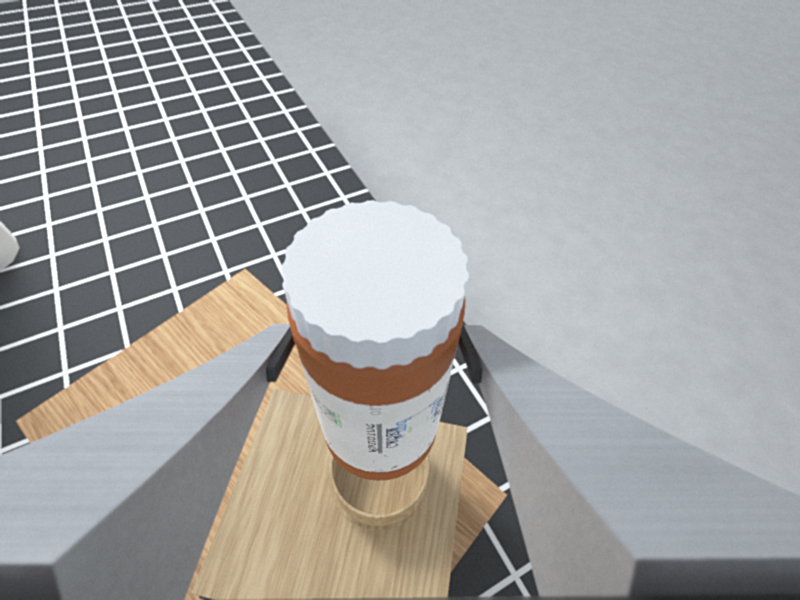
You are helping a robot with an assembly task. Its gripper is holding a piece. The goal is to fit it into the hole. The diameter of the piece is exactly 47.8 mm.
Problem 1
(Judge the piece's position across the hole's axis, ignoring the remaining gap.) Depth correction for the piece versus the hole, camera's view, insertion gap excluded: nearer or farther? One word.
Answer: farther

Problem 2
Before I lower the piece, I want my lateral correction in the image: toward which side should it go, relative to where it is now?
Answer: The left.

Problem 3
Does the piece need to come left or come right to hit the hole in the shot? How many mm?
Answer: Left, 1.2 mm
